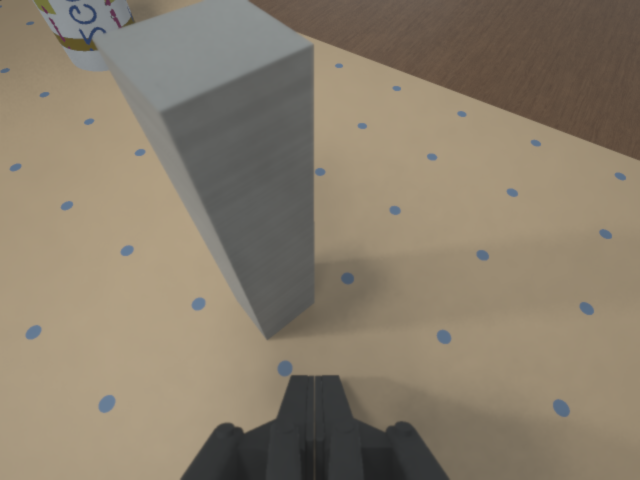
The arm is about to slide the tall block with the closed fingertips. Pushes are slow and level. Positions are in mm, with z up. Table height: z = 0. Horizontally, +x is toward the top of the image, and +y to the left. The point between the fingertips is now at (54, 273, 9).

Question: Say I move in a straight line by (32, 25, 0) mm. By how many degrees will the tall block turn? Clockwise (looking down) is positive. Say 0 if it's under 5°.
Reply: 43
